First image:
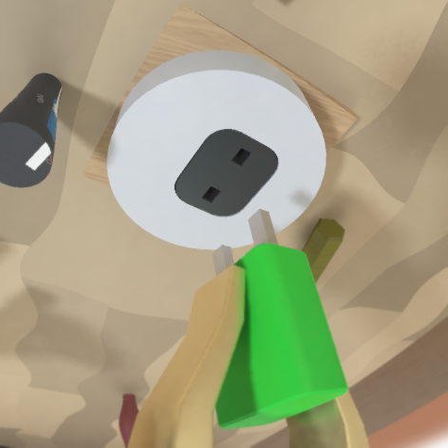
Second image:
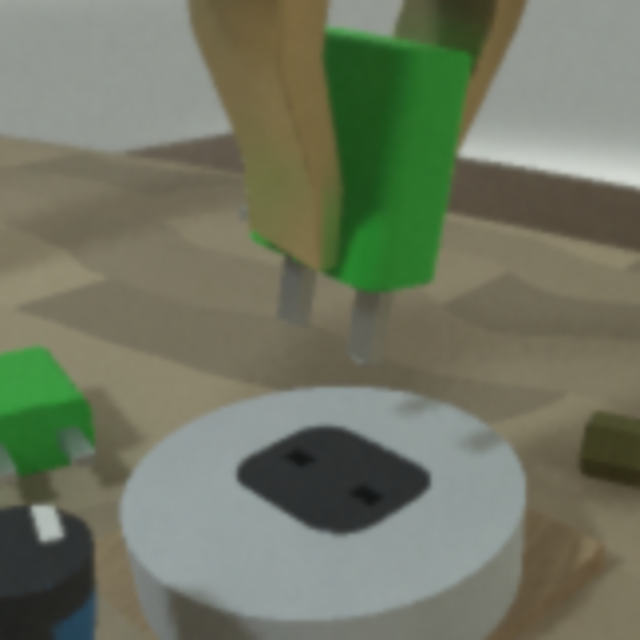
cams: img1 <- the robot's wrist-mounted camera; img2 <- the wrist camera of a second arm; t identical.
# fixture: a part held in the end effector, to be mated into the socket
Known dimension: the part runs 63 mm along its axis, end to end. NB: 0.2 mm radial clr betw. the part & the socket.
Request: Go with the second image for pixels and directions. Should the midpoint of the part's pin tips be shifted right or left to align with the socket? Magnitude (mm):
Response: 1.1 mm left
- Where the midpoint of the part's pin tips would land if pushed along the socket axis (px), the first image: (231, 177)
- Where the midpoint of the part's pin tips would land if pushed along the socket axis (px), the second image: (336, 469)
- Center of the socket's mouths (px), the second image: (331, 475)
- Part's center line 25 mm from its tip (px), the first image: (253, 296)
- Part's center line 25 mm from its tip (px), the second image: (343, 224)
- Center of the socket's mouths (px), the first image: (225, 176)

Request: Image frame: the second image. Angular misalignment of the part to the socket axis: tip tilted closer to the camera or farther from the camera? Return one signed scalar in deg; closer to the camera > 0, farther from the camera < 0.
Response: 3
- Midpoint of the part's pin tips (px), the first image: (238, 232)
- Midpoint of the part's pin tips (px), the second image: (326, 340)
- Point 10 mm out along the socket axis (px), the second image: (328, 436)
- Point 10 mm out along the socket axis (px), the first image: (227, 192)

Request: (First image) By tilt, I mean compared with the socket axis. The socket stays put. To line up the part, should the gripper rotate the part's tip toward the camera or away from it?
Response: Rotate the tip 10° away from the camera.

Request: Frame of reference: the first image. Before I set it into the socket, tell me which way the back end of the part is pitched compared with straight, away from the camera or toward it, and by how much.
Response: Away from the camera by 10°
